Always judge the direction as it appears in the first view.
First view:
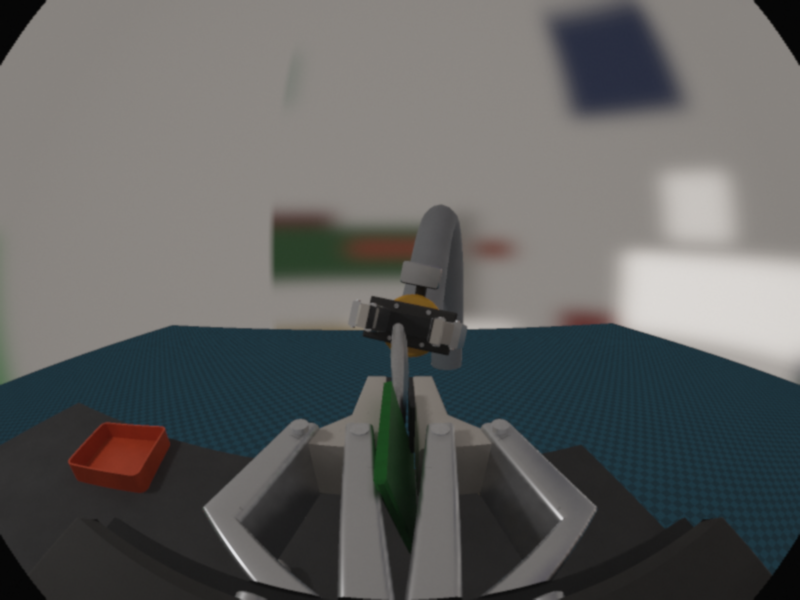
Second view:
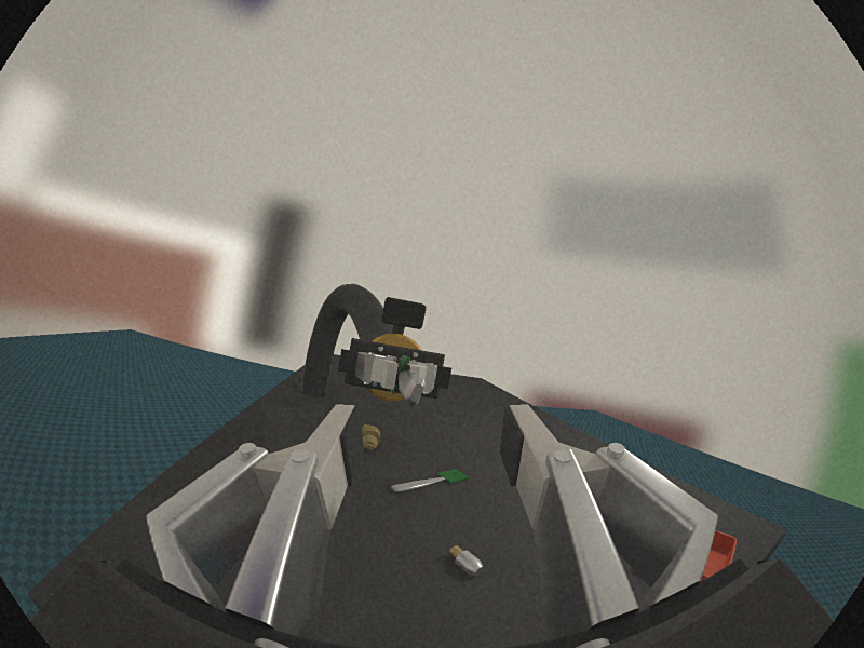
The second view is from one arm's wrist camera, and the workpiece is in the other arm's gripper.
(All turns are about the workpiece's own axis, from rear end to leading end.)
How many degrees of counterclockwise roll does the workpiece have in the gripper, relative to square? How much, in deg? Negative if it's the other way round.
+14
